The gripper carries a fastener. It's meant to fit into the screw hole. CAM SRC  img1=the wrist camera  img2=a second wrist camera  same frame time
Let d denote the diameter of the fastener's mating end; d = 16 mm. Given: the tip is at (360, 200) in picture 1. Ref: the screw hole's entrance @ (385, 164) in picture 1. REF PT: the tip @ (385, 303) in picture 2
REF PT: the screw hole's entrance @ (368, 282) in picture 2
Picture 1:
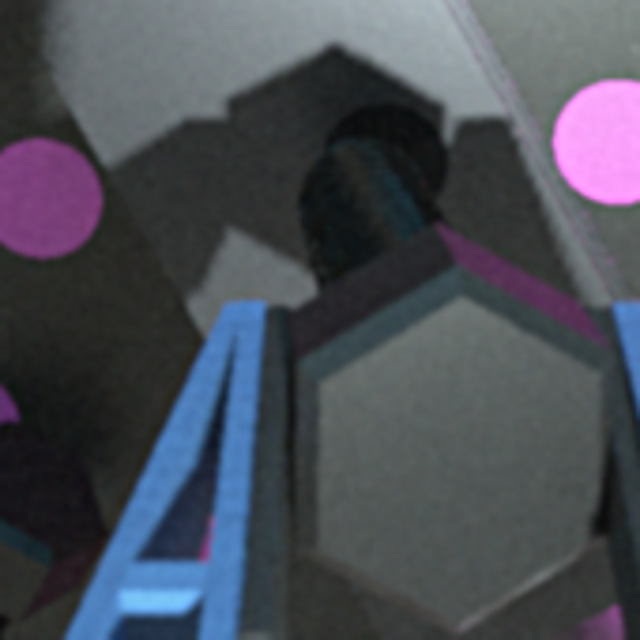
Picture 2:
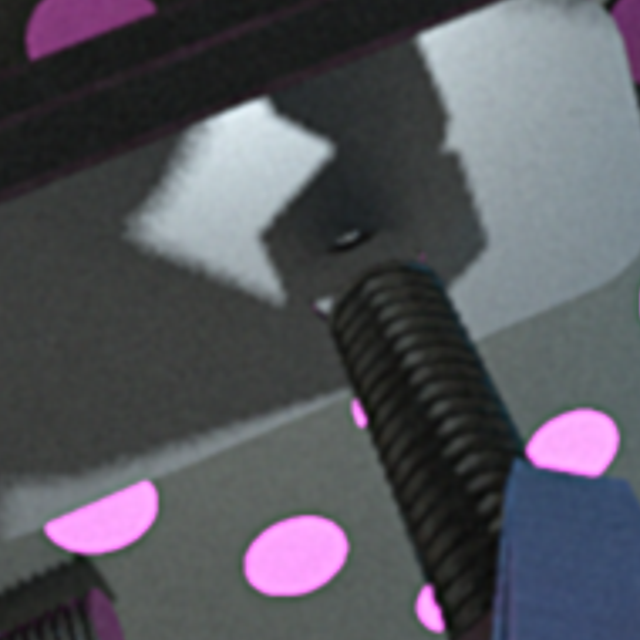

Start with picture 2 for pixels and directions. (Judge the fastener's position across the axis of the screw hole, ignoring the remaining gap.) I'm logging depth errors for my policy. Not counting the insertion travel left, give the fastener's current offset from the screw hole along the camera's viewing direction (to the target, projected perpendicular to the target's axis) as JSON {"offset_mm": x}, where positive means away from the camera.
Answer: {"offset_mm": -3}
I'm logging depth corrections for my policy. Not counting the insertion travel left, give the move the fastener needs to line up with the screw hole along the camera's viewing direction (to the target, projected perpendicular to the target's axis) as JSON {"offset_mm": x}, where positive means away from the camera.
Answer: {"offset_mm": 3}
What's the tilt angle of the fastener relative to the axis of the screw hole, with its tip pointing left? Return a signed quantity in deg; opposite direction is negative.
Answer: 0
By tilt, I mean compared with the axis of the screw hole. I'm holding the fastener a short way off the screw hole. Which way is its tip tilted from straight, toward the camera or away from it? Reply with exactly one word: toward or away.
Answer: toward
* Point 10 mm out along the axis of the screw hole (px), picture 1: (386, 196)
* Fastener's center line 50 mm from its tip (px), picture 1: (435, 395)
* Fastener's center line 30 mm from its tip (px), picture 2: (470, 495)
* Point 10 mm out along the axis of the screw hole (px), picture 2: (387, 327)
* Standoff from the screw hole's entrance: 9 mm
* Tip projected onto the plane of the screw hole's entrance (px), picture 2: (367, 262)
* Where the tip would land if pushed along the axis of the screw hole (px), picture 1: (361, 170)
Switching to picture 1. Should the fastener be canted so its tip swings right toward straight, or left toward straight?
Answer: Right
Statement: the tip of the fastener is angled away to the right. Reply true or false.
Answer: false
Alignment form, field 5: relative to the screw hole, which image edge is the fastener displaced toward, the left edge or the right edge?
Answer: Left edge
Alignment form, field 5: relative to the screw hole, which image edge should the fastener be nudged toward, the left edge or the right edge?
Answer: Right edge
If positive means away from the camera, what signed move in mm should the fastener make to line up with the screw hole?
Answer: -1 mm
